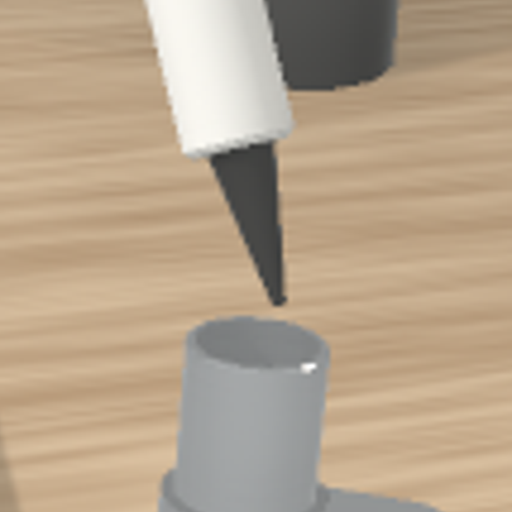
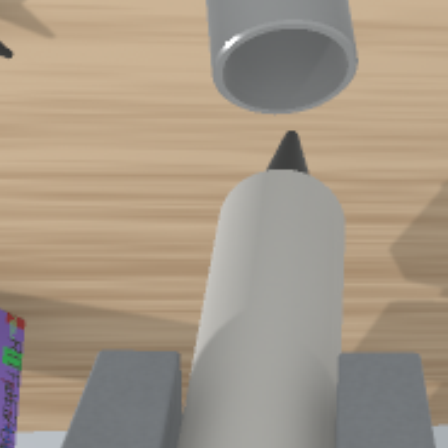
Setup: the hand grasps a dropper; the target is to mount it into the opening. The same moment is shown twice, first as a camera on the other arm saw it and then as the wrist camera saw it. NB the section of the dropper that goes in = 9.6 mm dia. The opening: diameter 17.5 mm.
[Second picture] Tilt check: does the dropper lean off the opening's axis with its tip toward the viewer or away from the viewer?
Away
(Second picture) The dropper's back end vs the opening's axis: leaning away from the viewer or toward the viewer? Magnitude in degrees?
Toward, 26°
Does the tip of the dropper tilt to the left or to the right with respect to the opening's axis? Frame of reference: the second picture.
Right
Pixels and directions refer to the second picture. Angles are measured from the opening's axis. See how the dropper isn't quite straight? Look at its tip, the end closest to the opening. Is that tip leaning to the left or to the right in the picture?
Right
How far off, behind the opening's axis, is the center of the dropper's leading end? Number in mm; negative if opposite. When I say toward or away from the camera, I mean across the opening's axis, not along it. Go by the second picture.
5
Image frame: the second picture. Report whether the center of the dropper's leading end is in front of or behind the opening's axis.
Behind
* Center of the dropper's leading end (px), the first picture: [279, 305]
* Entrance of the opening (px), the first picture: [258, 342]
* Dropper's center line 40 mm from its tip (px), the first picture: [209, 18]
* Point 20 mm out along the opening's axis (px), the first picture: [270, 207]
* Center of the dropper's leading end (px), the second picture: [291, 136]
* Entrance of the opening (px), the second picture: [285, 70]
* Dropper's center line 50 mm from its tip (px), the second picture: [267, 358]
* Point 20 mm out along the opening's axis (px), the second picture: [300, 190]
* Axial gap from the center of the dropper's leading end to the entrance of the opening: 8 mm
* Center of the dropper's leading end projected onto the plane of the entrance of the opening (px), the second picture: [286, 93]
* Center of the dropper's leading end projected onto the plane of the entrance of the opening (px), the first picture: [274, 356]
